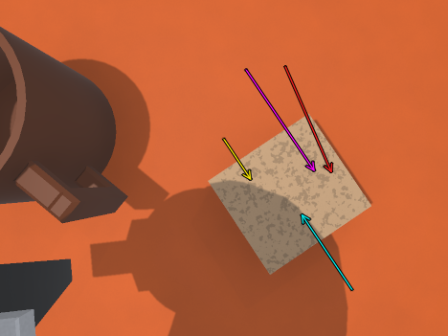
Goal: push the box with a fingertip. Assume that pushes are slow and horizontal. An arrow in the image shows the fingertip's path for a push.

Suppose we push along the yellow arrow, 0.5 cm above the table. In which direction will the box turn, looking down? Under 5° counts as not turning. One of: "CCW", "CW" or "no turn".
CCW
